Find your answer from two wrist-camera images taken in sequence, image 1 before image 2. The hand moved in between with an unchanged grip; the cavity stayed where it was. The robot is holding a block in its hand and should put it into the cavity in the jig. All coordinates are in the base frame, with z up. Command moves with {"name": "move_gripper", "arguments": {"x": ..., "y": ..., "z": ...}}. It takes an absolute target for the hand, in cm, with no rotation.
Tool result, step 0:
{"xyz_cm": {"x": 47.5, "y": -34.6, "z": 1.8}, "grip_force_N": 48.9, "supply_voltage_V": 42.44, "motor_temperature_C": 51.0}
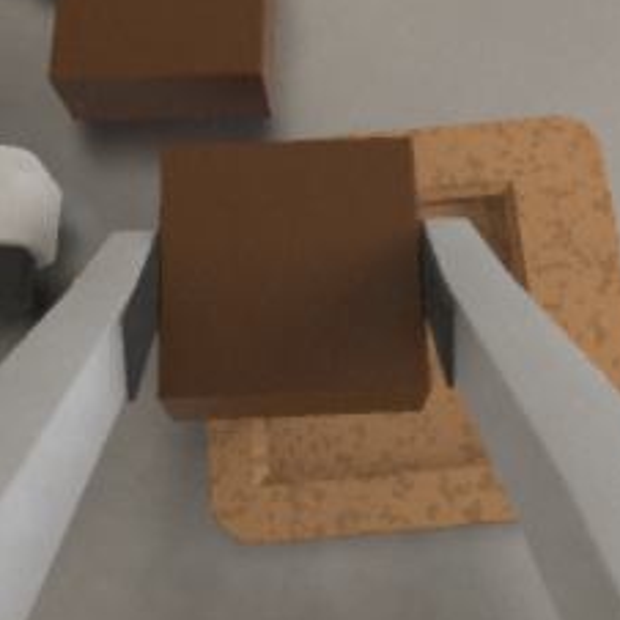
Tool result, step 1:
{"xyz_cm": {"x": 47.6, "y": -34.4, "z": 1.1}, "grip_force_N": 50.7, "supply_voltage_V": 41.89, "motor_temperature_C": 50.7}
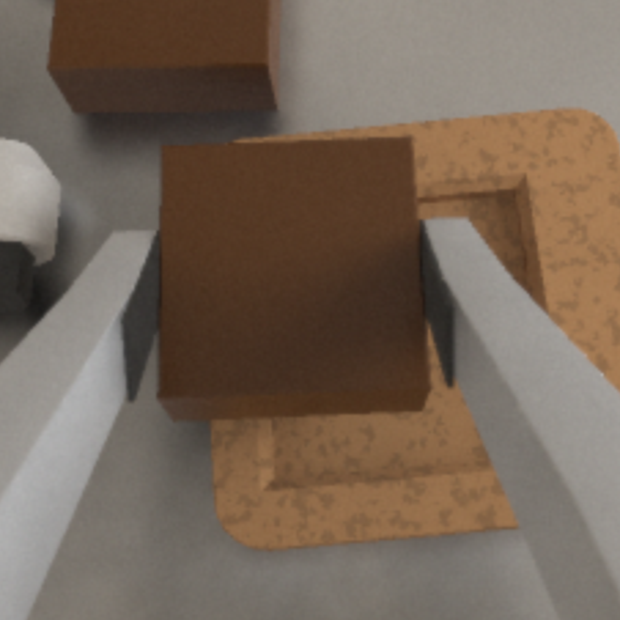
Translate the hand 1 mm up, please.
{"name": "move_gripper", "arguments": {"x": 47.6, "y": -34.4, "z": 1.2}}
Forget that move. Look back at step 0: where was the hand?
{"x": 47.5, "y": -34.6, "z": 1.8}
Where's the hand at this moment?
{"x": 47.6, "y": -34.4, "z": 1.1}
